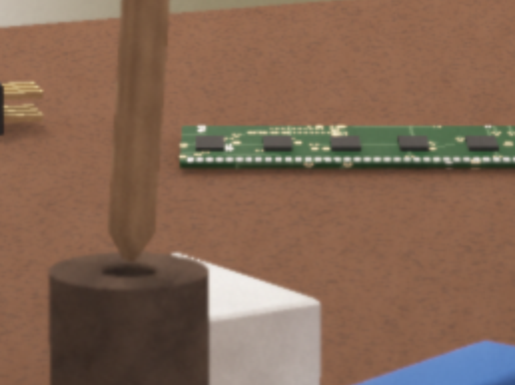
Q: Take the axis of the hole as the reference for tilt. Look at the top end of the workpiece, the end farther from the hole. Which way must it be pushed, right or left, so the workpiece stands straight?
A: Left

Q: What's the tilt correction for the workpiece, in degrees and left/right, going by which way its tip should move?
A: 3.7° right
